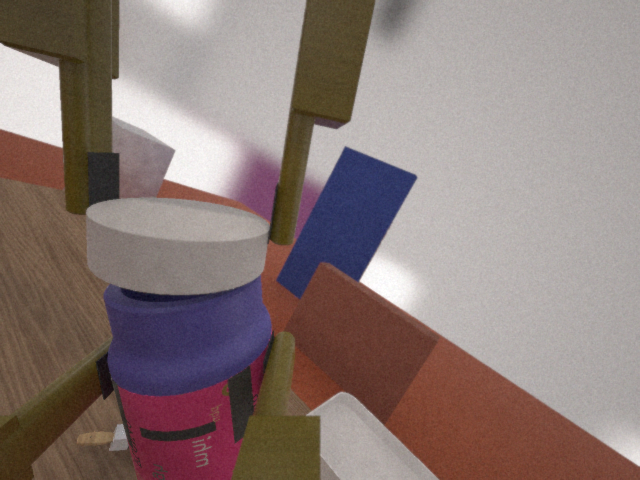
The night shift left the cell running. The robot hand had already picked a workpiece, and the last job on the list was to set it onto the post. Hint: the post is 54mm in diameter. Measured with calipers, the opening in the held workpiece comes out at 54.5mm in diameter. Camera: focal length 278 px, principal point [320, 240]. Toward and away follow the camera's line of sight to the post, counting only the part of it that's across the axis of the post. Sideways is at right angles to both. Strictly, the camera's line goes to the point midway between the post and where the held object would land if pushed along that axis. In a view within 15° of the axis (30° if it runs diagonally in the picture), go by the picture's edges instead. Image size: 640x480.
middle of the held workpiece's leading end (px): [187, 258]
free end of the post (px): [189, 273]
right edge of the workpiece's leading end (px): [261, 258]
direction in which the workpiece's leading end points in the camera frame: [-0.19, 0.95, 0.26]
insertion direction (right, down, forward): [0.00, 0.96, 0.28]
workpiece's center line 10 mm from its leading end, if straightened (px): [183, 232]
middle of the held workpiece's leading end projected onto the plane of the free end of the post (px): [189, 273]
